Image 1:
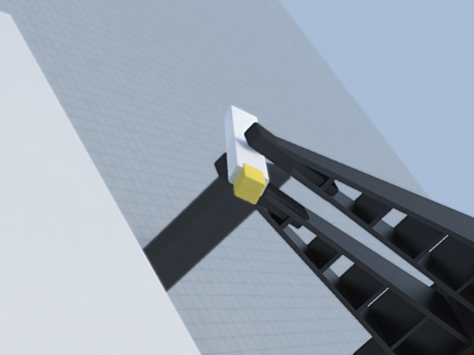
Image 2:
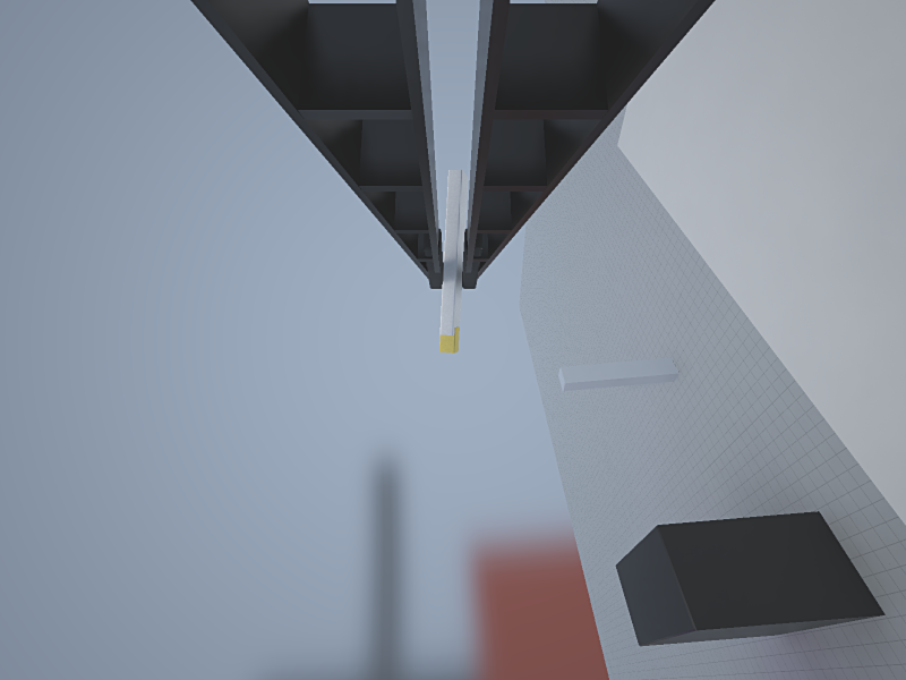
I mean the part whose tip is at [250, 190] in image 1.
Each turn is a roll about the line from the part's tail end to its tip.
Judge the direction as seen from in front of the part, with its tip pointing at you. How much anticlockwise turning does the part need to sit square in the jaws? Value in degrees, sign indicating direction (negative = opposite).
-16

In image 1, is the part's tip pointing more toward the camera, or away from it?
Toward

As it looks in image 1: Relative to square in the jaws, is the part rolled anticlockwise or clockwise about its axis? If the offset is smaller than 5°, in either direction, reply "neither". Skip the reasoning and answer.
Anticlockwise
